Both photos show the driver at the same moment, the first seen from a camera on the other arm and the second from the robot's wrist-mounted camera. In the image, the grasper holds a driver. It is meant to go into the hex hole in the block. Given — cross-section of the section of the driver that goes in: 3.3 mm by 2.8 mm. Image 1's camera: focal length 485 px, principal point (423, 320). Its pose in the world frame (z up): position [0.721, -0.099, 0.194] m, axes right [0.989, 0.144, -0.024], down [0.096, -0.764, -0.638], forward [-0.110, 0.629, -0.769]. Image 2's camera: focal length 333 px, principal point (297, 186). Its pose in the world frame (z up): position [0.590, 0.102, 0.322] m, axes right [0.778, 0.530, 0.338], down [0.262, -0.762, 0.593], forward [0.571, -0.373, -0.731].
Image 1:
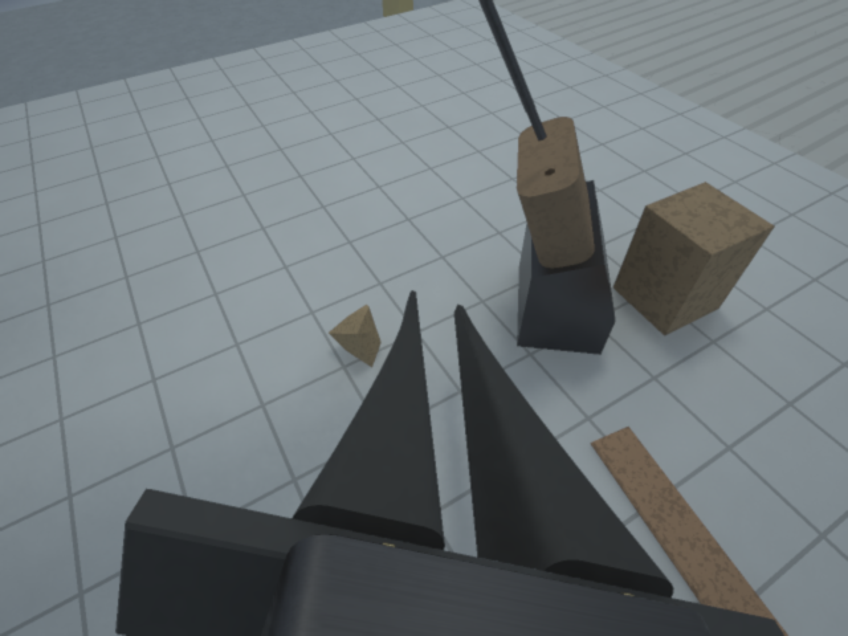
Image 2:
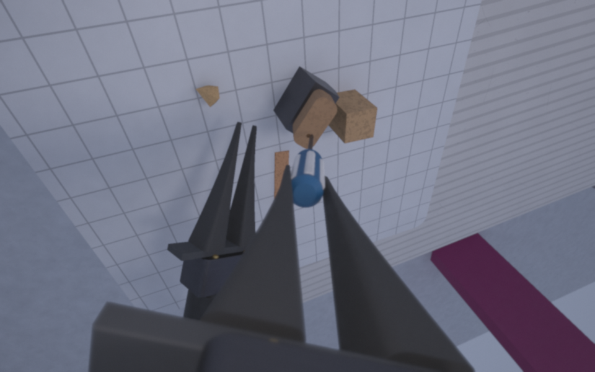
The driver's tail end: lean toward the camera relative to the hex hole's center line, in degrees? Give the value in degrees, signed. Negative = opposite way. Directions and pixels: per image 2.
6.8
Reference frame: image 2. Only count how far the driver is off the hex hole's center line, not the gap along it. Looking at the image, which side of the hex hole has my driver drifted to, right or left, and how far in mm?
Right, 2.4 mm
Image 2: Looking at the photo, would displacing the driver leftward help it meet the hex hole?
Yes
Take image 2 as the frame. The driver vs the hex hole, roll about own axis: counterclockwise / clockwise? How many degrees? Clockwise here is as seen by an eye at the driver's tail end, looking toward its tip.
Can't tell exactly from this view: somewhere between 8.0° counterclockwise and 48.0° counterclockwise. I'd look again from closer, or from another side.
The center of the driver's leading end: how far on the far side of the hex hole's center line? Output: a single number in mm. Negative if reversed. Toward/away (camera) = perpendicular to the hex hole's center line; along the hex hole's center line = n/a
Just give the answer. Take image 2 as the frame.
-2.7
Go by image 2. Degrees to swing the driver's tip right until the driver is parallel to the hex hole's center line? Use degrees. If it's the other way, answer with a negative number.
-4.1
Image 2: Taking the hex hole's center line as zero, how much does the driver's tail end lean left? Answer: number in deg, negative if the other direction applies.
4.1
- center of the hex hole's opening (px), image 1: (549, 171)
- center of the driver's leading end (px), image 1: (542, 138)
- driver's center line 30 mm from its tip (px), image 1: (503, 42)
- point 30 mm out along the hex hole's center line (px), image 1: (526, 79)
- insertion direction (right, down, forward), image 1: [0.39, 0.63, 0.67]
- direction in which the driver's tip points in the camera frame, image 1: [0.50, 0.63, 0.59]
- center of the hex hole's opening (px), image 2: (308, 135)
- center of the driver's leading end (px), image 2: (311, 136)
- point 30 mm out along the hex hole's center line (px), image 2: (310, 149)
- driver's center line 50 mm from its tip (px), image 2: (309, 153)
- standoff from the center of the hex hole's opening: 9.8 mm
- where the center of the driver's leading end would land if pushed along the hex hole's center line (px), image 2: (310, 132)
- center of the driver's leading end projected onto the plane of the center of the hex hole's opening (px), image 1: (549, 165)
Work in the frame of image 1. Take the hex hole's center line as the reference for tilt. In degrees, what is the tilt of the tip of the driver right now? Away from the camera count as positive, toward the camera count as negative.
-3.0°
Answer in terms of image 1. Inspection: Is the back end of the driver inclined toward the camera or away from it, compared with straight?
The back end is inclined 3.0° away from the camera.
